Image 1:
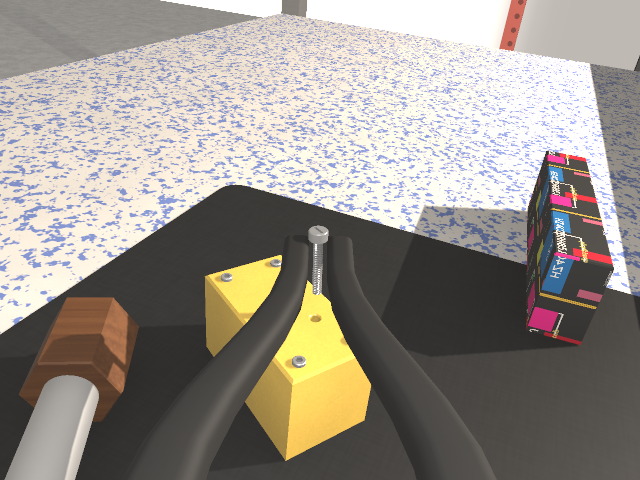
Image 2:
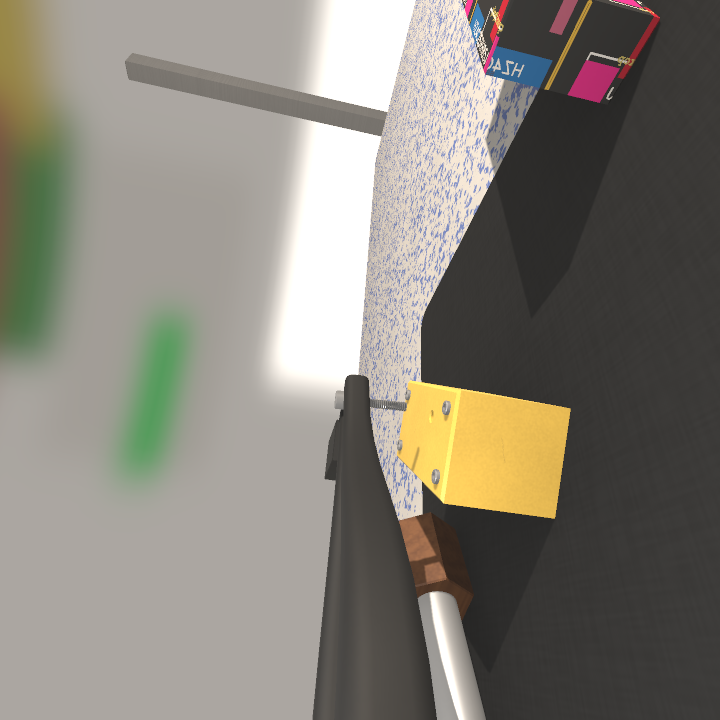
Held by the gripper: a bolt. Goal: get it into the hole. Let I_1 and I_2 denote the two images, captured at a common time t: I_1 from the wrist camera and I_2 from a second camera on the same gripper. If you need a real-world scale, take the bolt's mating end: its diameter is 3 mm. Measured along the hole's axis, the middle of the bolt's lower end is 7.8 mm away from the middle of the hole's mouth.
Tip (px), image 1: (316, 292)
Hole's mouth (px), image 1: (315, 318)
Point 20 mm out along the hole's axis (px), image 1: (320, 264)
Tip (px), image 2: (406, 406)
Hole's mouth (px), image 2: (431, 416)
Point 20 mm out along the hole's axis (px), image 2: (368, 406)
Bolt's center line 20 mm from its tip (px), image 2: (342, 400)
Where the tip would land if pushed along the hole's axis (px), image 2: (429, 410)
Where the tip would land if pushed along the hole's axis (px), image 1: (314, 312)
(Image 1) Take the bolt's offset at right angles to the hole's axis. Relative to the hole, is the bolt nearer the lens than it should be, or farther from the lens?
Farther
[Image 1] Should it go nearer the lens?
Yes
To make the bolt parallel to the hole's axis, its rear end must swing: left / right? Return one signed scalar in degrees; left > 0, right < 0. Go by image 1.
-4
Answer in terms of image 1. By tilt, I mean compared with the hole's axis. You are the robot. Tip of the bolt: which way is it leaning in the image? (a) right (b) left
a
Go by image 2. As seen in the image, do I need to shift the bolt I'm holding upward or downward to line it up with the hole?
downward
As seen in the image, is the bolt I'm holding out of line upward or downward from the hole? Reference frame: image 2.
upward
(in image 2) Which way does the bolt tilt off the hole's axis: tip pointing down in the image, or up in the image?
Up
